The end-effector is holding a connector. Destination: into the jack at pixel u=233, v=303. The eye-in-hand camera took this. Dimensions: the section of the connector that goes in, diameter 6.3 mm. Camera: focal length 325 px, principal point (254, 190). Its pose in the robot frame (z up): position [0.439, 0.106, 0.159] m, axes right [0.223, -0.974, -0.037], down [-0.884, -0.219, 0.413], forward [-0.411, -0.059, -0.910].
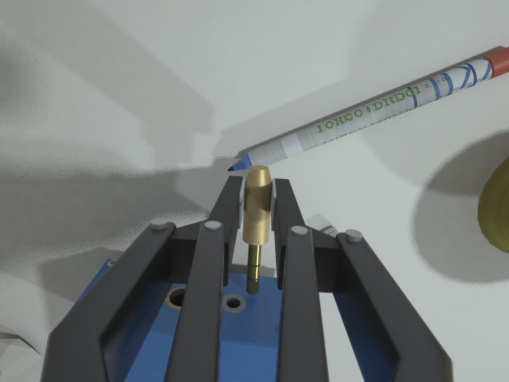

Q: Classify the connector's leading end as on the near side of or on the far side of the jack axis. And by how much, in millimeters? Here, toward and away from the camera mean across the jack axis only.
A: 6.2 mm to the far side
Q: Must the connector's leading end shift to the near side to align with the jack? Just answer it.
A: yes
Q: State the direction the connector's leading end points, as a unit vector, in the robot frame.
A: [-0.98, -0.18, 0.09]
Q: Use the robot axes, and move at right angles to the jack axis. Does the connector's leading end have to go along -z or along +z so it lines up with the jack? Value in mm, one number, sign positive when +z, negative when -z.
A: 6.1
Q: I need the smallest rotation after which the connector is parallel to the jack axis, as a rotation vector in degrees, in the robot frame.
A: [1, -5, -3]
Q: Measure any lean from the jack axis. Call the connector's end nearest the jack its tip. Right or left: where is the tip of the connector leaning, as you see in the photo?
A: right
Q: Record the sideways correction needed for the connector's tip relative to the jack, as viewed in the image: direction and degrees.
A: Left, 4°
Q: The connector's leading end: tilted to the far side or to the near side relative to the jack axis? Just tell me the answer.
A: near side
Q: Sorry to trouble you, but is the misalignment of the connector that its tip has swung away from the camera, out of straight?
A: No
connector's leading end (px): (252, 292)
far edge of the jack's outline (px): (234, 297)
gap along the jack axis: 2.6 mm
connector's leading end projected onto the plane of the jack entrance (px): (251, 296)
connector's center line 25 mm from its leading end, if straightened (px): (257, 251)
